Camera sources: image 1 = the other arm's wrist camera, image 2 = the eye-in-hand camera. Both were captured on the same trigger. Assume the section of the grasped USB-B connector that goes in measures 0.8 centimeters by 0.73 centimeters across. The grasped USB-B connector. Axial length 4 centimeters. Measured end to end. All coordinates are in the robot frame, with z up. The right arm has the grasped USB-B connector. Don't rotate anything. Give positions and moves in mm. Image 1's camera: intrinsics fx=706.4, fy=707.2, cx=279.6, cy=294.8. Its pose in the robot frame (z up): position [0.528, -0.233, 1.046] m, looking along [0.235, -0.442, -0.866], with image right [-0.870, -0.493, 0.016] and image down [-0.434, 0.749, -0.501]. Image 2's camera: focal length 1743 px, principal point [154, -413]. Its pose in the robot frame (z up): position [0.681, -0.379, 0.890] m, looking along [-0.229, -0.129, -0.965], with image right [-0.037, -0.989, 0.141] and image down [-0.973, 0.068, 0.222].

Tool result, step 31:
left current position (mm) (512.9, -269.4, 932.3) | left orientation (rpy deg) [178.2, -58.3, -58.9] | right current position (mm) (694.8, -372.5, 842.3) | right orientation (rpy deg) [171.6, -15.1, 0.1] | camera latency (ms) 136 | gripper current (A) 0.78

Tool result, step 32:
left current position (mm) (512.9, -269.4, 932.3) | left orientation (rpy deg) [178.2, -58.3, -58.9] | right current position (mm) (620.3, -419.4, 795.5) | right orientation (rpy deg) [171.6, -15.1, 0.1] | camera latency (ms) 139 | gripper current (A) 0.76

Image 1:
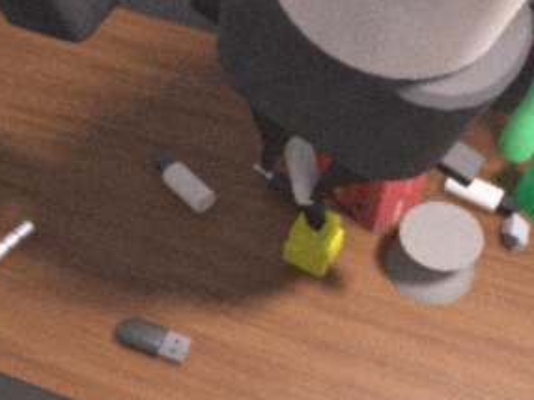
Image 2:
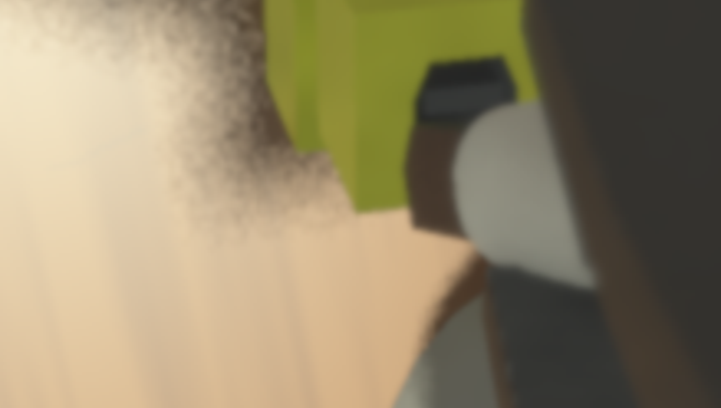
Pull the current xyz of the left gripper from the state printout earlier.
(512.9, -269.4, 932.3)
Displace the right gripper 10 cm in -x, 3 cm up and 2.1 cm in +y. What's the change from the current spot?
(-100.0, 21.0, 30.0)
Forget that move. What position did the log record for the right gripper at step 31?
(694.8, -372.5, 842.3)
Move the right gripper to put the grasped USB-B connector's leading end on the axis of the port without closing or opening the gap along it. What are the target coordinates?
(621.5, -423.0, 795.5)
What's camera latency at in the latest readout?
139 ms
